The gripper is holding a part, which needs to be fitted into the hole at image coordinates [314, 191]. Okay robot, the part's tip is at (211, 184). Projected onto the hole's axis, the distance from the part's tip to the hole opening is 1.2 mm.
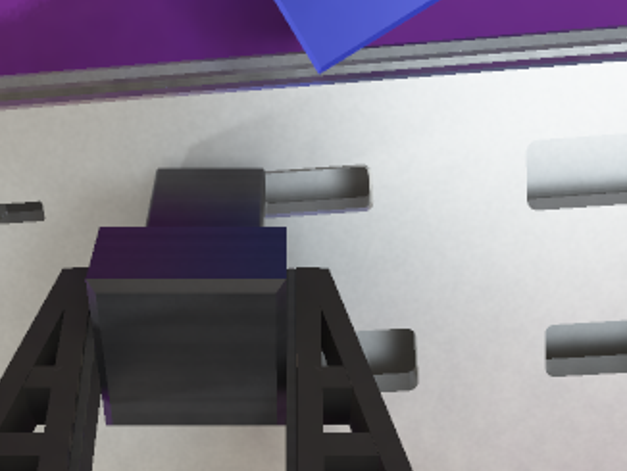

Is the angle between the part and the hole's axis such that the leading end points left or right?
left
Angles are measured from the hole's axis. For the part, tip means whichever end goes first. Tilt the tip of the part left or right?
Right
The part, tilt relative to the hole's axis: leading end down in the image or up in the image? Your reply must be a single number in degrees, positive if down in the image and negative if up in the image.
-18
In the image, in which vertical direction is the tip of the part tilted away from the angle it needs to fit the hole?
Up
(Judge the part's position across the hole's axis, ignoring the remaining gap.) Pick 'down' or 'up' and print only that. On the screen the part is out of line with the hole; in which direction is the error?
up
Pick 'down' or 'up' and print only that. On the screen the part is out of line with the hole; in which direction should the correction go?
down
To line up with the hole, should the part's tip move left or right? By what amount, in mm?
13 mm right
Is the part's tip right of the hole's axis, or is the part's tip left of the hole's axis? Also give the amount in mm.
13 mm left
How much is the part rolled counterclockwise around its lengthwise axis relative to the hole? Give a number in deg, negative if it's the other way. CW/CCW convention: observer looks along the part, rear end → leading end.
-5
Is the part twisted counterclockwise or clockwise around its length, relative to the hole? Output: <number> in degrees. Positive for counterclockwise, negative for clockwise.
-5
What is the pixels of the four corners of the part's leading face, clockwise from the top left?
(155, 167), (265, 167), (265, 201), (158, 201)
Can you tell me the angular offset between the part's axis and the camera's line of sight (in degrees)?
31
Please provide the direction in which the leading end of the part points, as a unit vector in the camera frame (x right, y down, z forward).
[0.00, -0.59, 0.80]
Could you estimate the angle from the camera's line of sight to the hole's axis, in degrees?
13
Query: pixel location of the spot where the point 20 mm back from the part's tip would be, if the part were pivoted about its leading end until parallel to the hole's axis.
(189, 224)
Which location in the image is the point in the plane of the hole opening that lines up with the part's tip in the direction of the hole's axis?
(212, 182)
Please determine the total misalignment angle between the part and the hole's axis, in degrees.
18
